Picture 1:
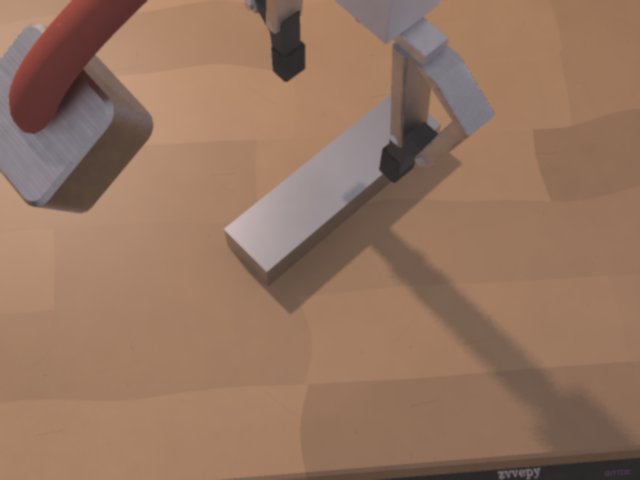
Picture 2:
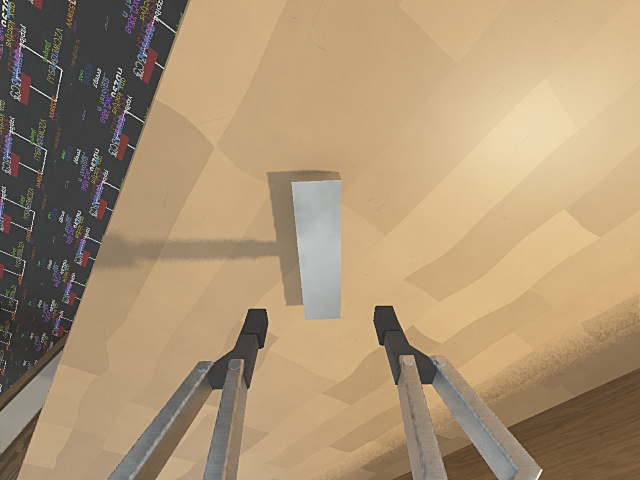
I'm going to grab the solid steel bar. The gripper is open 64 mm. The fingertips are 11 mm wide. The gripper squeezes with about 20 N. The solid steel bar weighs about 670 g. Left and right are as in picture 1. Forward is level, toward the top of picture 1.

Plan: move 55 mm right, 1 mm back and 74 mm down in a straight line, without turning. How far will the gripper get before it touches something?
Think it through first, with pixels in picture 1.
Path of the gripper's tip: [341, 117] to [435, 193]
Height above the table: 75 mm to 1 mm
After 69 mm, a finger hits the solid steel bar at [364, 143].
Answer: About 69 mm
